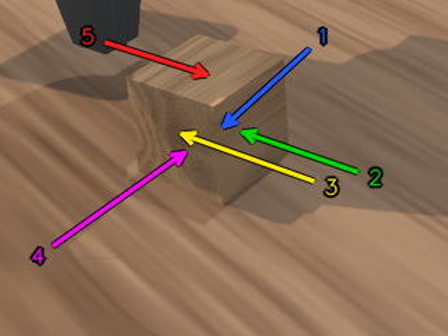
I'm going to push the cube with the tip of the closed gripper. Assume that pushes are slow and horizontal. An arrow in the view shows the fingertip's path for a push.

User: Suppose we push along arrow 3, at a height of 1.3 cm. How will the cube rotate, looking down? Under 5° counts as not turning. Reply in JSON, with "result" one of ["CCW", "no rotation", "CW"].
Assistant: {"result": "CW"}
